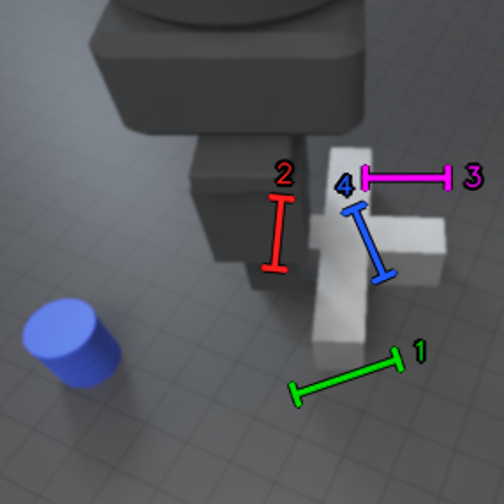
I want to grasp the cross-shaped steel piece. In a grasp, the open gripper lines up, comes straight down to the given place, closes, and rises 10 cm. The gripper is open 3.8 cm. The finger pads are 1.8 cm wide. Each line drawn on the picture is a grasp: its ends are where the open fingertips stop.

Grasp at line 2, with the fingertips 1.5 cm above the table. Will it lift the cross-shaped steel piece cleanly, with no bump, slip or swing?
Yes
